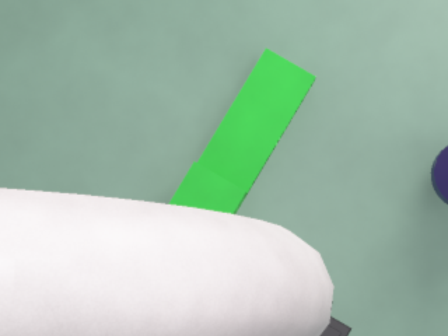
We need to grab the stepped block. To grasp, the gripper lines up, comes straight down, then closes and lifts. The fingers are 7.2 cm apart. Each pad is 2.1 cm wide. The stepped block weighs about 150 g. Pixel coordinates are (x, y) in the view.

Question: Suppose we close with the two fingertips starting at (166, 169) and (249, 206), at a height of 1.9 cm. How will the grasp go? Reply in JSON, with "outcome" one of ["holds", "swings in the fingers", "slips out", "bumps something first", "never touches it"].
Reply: {"outcome": "holds"}
